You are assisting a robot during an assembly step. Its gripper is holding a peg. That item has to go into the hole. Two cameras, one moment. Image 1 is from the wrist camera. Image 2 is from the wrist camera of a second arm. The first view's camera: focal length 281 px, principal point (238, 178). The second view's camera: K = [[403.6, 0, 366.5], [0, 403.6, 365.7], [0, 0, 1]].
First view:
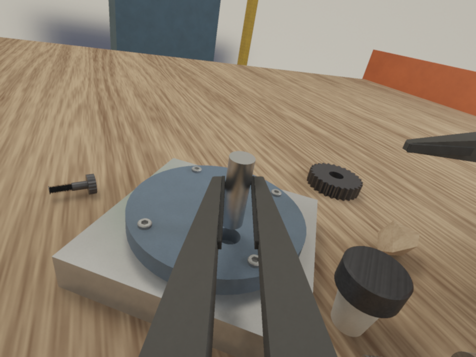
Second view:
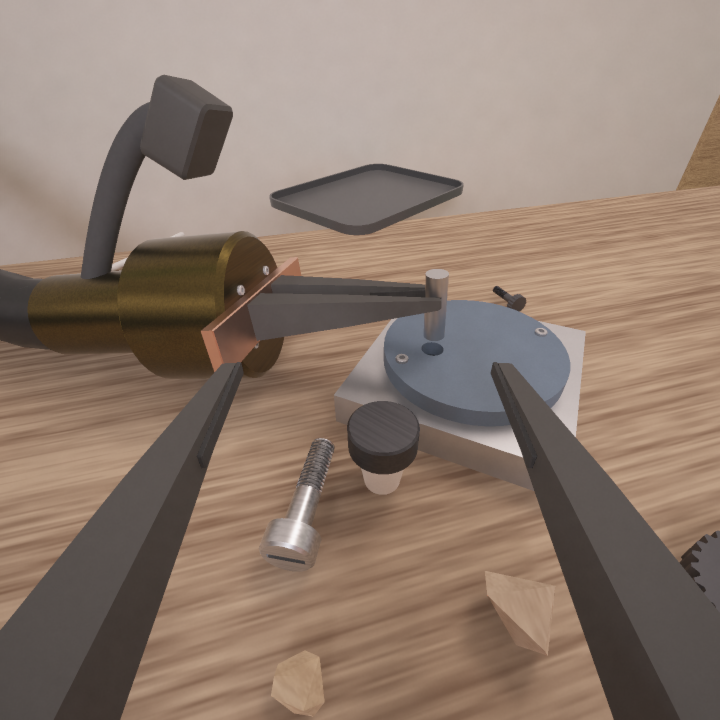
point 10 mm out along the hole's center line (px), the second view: (434, 334)
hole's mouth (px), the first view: (228, 235)
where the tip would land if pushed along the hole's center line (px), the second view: (432, 348)
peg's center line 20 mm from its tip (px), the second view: (435, 303)
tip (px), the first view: (231, 221)
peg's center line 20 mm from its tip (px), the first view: (237, 188)
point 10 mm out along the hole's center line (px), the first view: (231, 220)
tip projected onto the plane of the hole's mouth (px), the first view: (228, 235)

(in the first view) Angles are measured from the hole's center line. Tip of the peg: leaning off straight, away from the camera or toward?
Away

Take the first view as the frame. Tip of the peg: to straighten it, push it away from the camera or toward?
Toward
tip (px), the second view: (434, 335)

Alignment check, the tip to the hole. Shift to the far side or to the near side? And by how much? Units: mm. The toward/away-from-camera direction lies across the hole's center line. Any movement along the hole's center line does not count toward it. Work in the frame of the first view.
0.0 mm
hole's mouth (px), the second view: (432, 348)

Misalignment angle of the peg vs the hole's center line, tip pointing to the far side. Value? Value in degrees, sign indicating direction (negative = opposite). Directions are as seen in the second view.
-1

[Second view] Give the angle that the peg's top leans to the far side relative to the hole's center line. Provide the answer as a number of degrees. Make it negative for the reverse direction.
1

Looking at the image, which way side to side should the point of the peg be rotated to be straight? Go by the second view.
Left
